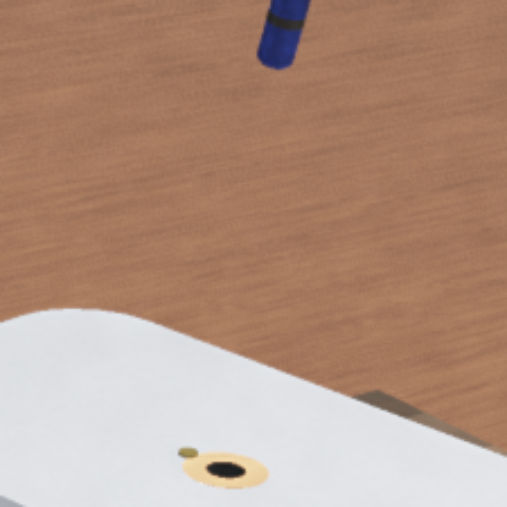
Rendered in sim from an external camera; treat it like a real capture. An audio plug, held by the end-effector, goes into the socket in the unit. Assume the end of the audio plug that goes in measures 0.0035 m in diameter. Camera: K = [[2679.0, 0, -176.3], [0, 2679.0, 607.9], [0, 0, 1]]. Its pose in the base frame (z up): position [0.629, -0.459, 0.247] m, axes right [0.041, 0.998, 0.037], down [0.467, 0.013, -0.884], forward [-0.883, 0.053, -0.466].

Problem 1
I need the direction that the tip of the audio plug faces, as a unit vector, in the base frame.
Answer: [-0.16, -0.11, -0.98]
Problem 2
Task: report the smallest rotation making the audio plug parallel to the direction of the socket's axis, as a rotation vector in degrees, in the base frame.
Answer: [6, -9, 0]
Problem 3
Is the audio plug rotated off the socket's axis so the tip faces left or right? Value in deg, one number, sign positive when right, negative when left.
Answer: -8
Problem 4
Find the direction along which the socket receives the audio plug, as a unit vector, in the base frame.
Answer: [0.00, 0.00, -1.00]
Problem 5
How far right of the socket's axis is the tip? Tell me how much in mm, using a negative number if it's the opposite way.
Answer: 0.0
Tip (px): (273, 63)
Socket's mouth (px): (225, 470)
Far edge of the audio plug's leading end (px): (274, 58)
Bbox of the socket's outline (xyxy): [205, 461, 246, 478]
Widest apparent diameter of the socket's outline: 41 px
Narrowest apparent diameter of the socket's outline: 17 px
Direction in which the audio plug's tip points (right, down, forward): [-0.16, 0.79, 0.59]
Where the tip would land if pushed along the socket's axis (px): (225, 469)
